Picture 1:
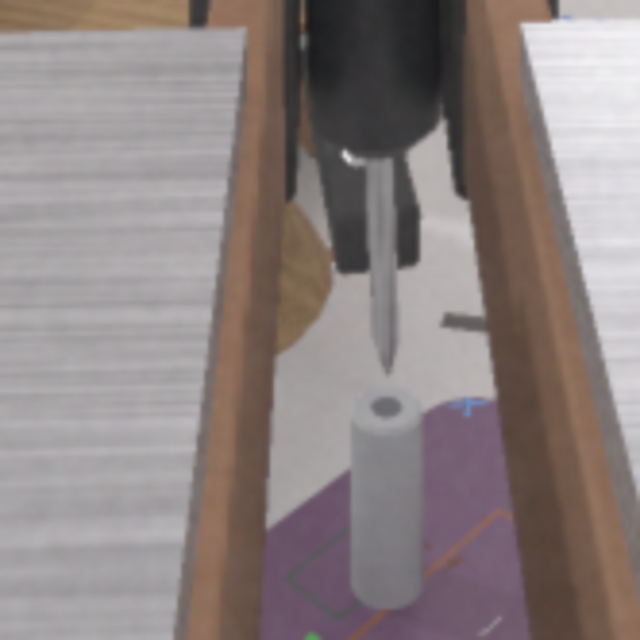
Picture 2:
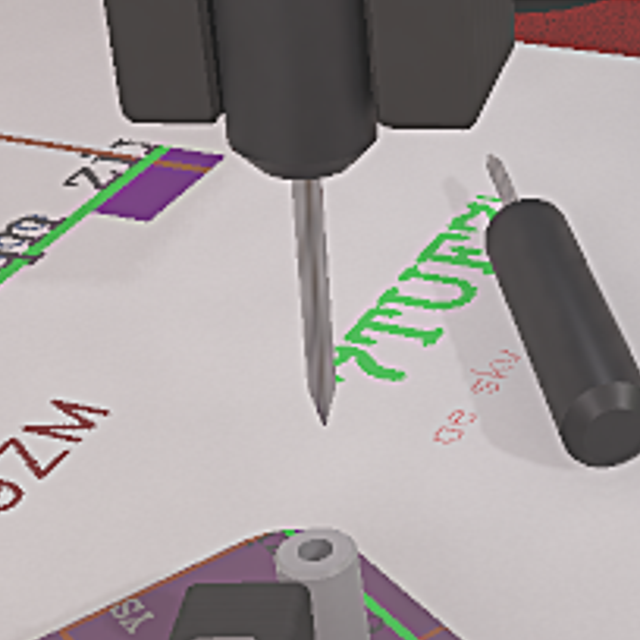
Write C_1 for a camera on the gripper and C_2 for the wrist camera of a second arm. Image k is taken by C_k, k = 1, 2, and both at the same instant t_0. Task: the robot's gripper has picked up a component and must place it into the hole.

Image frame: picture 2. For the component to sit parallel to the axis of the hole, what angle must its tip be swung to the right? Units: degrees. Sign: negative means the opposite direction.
4
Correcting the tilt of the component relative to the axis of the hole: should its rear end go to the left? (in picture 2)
Yes
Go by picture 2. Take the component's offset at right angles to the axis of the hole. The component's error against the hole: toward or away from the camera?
Away
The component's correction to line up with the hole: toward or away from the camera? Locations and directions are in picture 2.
Toward
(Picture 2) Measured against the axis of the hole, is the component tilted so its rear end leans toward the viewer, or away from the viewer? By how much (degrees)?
Away, 4°
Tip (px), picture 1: (387, 375)
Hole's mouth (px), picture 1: (386, 407)
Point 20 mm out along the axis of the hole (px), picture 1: (385, 189)
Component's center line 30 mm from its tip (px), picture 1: (373, 43)
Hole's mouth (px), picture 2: (315, 549)
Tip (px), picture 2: (324, 424)
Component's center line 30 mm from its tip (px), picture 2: (297, 55)
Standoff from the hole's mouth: 7.4 mm
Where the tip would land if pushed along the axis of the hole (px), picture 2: (335, 498)
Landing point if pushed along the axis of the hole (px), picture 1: (388, 459)
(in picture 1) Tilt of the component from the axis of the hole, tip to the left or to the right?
Right
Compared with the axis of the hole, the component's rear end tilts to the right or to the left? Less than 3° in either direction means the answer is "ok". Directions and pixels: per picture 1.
ok
